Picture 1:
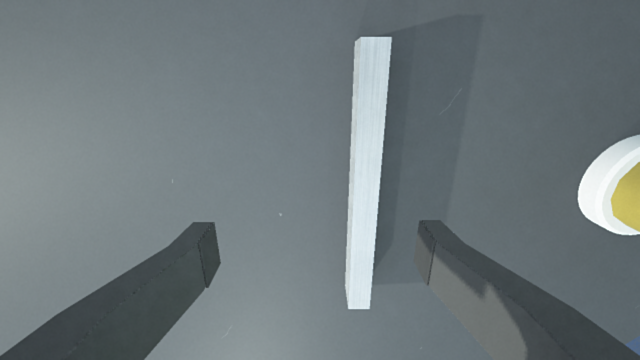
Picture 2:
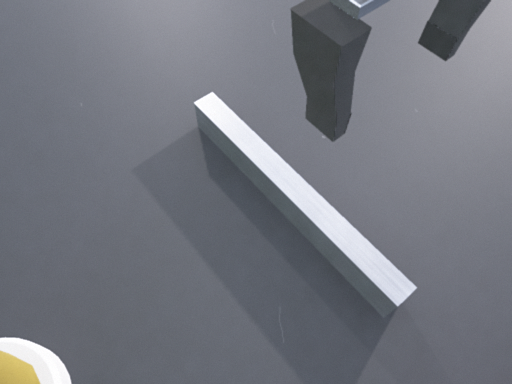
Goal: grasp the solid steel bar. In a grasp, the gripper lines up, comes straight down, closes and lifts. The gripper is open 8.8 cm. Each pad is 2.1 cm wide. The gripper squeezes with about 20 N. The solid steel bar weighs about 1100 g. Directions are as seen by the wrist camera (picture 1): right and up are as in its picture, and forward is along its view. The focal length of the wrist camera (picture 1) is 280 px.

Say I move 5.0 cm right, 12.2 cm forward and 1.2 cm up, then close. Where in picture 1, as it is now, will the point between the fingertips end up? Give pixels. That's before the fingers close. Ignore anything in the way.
[375, 198]

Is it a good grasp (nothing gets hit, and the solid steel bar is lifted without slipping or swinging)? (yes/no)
yes
